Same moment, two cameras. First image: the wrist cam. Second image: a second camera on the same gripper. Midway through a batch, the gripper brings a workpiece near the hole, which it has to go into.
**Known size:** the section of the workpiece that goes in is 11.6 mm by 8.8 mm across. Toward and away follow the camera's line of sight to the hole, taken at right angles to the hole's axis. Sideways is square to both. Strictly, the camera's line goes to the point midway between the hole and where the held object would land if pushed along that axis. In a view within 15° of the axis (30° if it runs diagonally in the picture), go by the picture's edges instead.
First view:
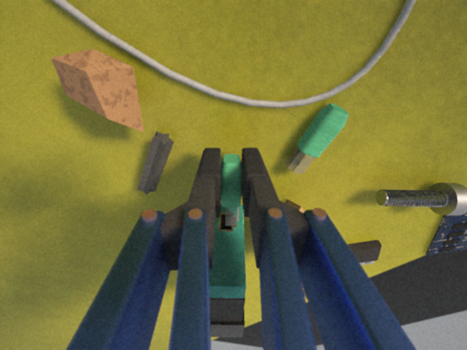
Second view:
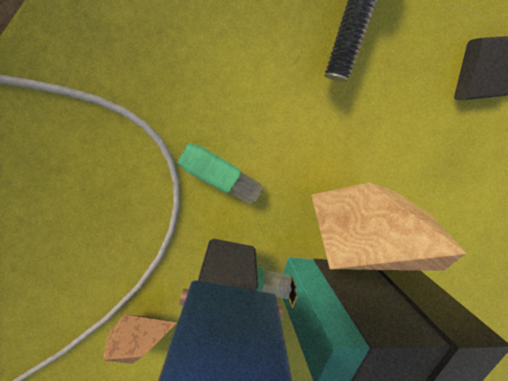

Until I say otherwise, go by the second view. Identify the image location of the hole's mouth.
[290, 291]
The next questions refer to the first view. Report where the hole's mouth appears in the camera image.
[226, 221]
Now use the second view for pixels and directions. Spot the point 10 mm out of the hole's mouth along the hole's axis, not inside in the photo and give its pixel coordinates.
[273, 290]
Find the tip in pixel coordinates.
[288, 286]
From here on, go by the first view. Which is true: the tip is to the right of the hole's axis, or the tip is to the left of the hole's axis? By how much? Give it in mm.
3.0 mm right
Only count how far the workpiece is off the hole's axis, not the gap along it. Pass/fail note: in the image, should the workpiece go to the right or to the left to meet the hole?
To the left
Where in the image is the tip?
[230, 219]
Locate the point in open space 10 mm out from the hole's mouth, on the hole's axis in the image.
[226, 212]
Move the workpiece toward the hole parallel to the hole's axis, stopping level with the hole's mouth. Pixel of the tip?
[230, 221]
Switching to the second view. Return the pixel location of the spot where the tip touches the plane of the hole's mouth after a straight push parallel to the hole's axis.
[292, 286]
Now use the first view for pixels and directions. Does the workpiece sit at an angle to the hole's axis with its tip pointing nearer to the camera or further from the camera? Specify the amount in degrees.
10° nearer
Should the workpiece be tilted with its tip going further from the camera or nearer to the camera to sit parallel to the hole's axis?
further
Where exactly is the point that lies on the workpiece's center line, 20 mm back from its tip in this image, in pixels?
[231, 194]
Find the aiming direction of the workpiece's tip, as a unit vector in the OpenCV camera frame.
[-0.02, 0.85, 0.53]
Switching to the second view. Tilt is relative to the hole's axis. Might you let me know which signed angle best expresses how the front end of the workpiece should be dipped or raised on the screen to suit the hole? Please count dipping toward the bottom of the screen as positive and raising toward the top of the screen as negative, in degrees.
-6°
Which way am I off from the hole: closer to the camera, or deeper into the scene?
Closer to the camera.
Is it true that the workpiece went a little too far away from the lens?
No
